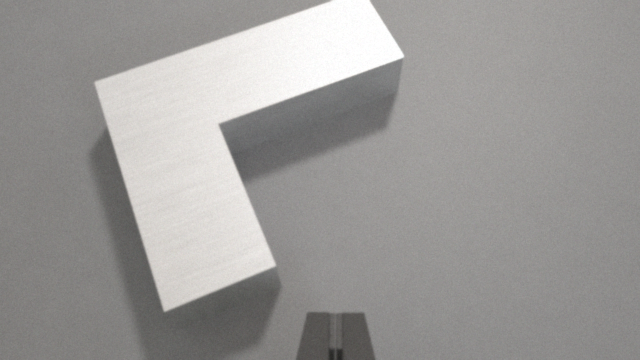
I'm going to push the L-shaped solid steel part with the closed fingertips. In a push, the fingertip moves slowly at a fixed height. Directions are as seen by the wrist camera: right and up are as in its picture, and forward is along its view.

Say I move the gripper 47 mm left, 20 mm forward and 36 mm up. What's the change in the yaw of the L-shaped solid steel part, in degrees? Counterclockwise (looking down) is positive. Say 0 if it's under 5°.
-29

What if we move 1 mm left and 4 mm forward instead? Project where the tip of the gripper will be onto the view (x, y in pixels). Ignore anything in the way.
[329, 344]

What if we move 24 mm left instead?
[238, 349]
